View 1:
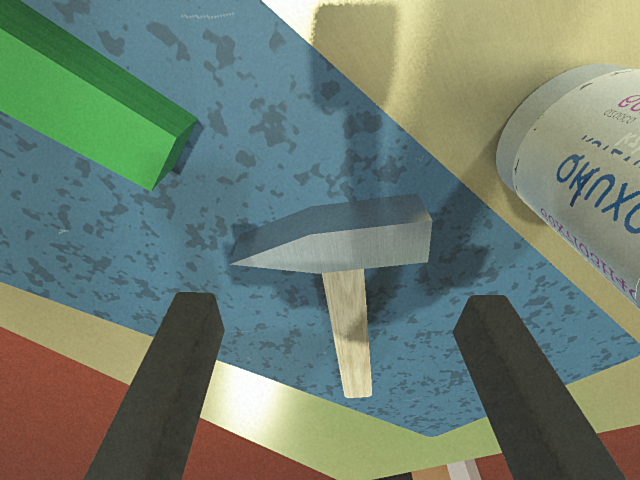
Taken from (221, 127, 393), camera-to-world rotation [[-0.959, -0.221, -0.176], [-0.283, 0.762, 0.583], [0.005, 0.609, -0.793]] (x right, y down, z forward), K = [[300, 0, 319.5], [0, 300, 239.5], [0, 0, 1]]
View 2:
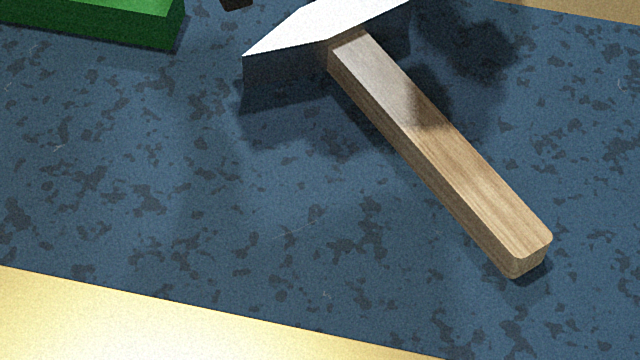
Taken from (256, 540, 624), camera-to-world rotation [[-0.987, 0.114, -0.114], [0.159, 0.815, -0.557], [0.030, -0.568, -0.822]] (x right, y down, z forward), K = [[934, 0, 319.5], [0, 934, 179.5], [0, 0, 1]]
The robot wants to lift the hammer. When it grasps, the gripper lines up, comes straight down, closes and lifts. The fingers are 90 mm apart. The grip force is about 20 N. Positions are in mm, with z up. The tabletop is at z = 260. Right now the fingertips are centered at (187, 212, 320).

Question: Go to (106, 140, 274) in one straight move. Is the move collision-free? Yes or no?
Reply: No
